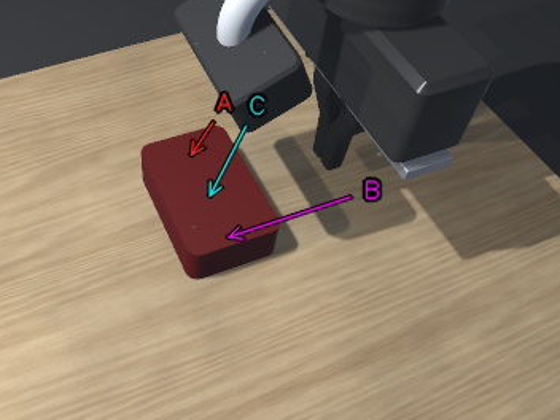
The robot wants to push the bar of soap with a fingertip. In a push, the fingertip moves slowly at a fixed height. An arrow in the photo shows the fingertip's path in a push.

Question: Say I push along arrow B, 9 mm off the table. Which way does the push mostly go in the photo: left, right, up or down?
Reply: left

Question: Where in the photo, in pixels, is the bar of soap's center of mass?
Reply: [206, 198]

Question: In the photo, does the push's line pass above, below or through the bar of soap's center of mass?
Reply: Below it

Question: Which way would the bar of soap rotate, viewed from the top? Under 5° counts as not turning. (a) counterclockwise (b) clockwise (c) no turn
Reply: b
